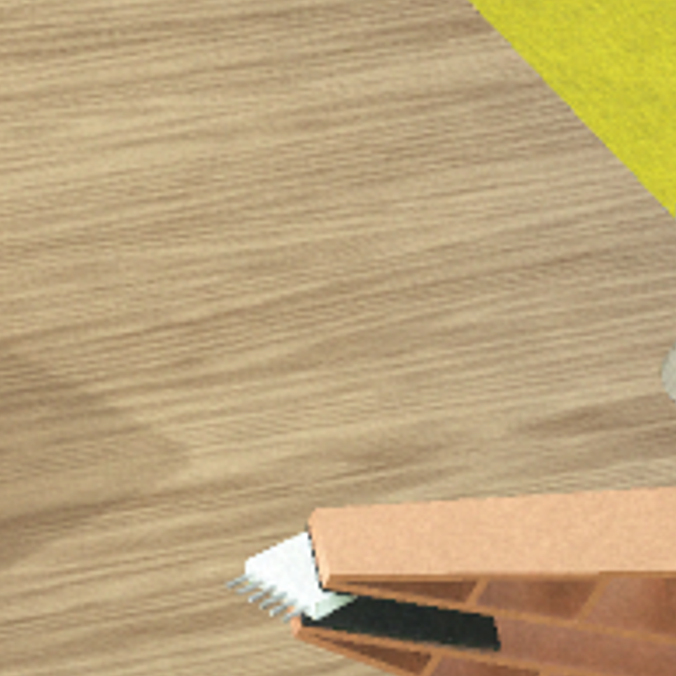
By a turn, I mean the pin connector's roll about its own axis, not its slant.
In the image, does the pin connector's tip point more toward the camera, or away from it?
toward
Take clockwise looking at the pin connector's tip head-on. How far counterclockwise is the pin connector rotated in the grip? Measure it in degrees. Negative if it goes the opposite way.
19.2
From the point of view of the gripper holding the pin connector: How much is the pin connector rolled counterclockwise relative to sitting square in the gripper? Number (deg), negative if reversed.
-19.2
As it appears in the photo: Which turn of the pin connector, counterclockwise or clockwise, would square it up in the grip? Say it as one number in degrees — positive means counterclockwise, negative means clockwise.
-19.2
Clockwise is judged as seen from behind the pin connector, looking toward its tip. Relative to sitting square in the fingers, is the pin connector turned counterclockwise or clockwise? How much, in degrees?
clockwise, 19.2 degrees
